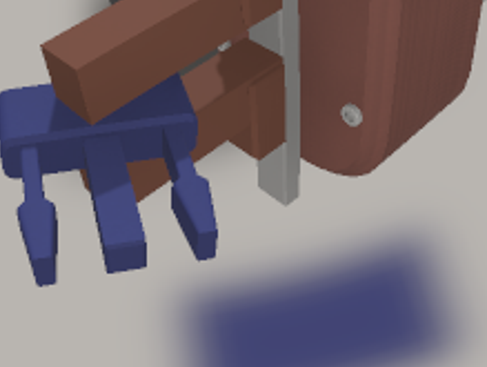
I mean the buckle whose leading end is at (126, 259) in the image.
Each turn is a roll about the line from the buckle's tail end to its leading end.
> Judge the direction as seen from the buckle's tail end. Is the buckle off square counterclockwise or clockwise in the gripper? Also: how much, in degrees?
counterclockwise, 8 deg

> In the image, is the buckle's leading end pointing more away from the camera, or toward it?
toward
